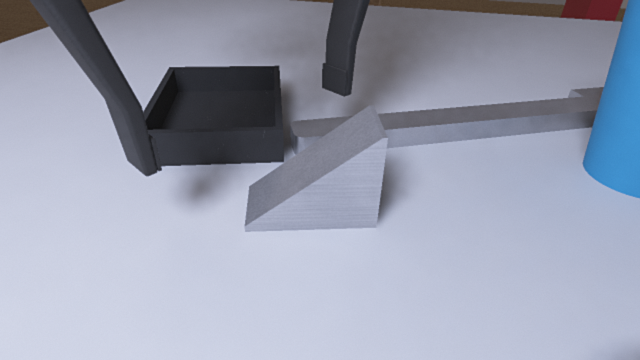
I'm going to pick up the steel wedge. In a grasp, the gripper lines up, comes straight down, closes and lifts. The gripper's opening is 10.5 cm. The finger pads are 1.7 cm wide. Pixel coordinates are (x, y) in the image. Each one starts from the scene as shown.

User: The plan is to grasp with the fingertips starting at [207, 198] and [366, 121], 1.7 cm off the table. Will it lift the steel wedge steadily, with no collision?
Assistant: No.

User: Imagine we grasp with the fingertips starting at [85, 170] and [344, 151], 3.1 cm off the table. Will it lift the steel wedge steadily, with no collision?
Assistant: No
